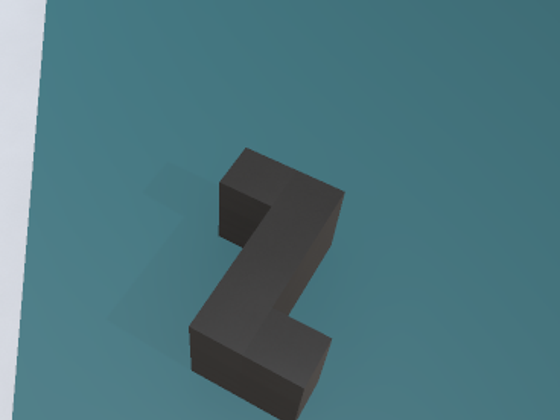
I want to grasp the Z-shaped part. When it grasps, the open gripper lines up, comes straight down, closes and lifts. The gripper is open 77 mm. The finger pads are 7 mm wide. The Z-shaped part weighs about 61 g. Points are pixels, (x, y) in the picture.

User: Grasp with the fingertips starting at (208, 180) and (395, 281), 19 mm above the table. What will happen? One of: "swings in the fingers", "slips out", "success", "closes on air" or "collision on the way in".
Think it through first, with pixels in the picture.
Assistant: Way in: clear.
The fingers overlap it by 13 mm from their tips.
Width at the pads: 39 mm
Once gripped, the pads press on it head-on.
Weight: about 61 g
Center of mass: (268, 280), 25 mm horizontally from the middle of where it's gripped
The pads can hold that.
Answer: success
